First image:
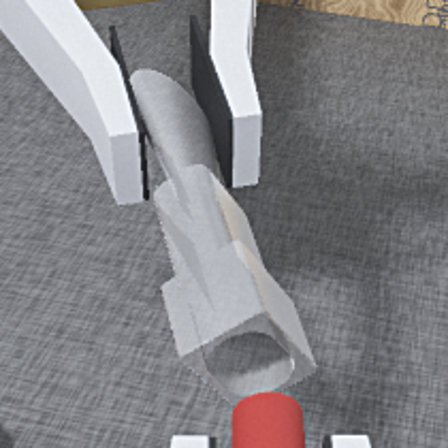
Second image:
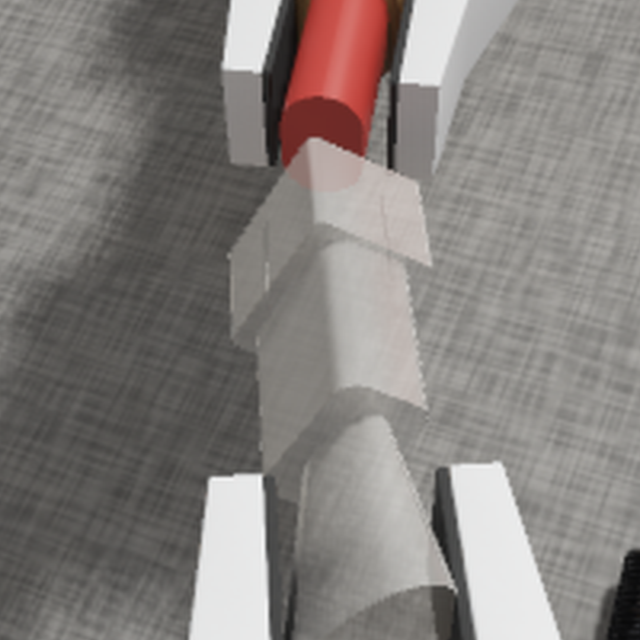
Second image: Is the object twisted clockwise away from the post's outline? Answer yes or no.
Yes
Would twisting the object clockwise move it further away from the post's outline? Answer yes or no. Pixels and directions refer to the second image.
Yes
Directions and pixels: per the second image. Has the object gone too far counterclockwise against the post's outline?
No
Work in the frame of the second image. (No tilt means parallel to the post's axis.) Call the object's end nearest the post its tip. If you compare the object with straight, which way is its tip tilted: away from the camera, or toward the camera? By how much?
Away from the camera, 8 degrees
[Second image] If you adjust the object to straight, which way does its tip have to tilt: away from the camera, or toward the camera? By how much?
Toward the camera, 8 degrees
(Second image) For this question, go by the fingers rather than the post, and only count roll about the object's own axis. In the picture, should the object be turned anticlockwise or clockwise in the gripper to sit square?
anticlockwise
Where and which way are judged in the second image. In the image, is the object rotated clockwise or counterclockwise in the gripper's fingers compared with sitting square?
clockwise
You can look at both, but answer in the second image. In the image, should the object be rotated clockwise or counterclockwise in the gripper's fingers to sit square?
counterclockwise
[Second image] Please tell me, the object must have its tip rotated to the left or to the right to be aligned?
To the right.
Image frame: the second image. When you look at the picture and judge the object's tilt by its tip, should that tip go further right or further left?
The tip should go further right.
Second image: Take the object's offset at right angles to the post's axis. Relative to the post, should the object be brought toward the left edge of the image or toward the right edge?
It should be brought toward the left edge.
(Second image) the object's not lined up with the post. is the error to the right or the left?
to the right
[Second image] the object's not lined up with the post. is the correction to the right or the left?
to the left
